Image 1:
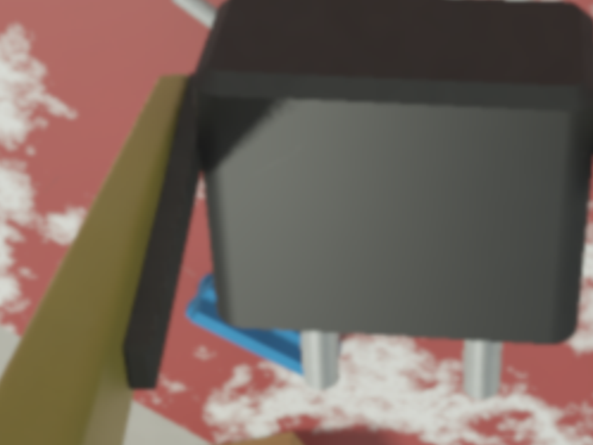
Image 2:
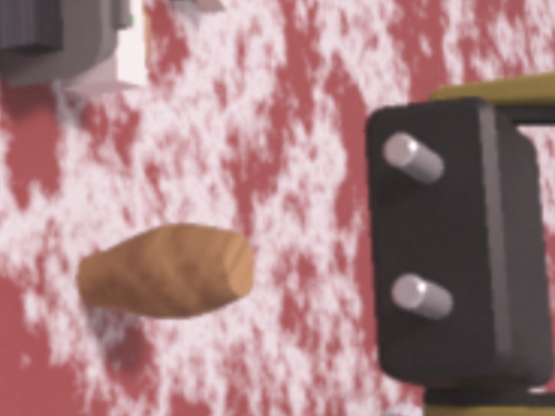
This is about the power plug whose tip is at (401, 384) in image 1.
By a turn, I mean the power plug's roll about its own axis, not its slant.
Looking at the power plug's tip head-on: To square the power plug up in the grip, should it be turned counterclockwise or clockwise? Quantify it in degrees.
clockwise, 5°
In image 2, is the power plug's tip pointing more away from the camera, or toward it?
toward
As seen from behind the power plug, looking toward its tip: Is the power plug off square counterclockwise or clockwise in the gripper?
clockwise
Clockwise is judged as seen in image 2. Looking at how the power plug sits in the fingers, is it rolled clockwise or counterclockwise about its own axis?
counterclockwise
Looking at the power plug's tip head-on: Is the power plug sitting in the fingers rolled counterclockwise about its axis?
yes
